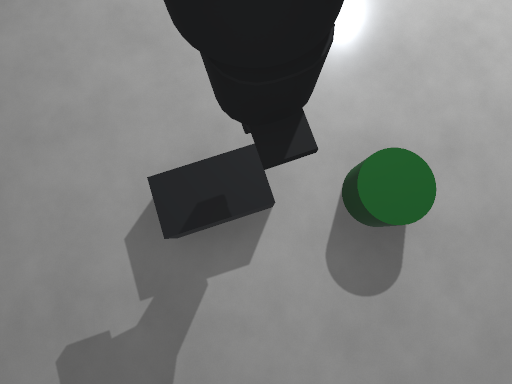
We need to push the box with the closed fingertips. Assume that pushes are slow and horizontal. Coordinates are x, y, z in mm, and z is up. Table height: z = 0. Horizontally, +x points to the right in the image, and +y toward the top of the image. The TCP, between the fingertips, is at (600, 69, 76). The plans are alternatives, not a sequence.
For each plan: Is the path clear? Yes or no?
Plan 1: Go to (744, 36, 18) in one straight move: No
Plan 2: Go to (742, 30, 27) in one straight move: No
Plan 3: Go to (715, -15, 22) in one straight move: No
